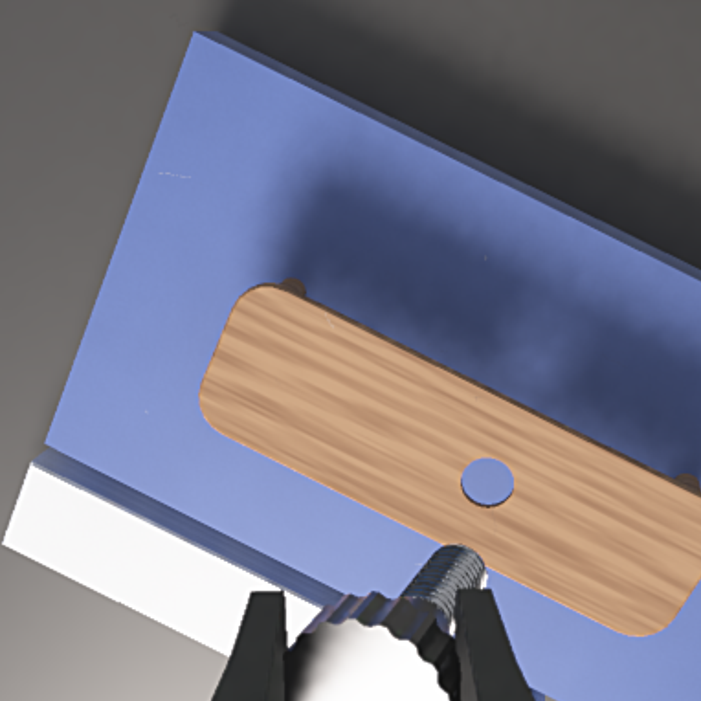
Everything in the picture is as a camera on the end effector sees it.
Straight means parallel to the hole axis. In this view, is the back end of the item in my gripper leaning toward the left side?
Yes

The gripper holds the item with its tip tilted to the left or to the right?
The tip is tilted to the right.

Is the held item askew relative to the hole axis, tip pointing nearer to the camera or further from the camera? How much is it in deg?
2° nearer

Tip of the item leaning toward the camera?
Yes

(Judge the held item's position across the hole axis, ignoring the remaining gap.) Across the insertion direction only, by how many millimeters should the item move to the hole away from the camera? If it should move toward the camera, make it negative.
+4.6 mm

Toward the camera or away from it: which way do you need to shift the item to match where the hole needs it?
Away

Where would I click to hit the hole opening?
(487, 483)

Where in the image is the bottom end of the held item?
(458, 570)

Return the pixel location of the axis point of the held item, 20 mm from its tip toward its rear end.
(407, 639)

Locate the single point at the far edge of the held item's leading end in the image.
(452, 596)

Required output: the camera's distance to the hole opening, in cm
19.9 cm

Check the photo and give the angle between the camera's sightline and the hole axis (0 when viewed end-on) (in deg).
20

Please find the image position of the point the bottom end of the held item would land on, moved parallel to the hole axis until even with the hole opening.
(486, 455)

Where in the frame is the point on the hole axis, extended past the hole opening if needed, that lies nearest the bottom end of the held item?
(459, 604)

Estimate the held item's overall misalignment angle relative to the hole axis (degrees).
11

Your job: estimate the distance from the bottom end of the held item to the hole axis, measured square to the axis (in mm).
4.7
